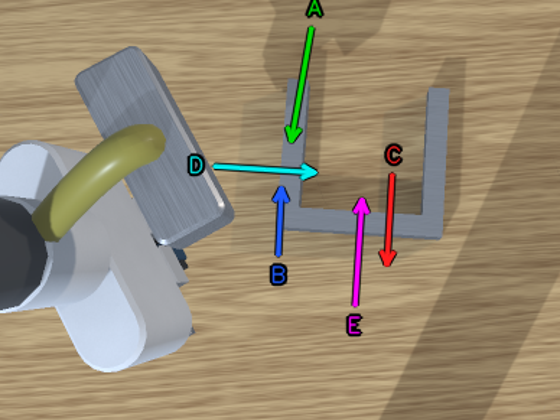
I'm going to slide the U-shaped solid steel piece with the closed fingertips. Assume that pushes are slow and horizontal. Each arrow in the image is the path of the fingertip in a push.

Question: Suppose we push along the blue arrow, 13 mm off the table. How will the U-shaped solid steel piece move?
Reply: It slides, and turns clockwise by about 25° (seen from above).
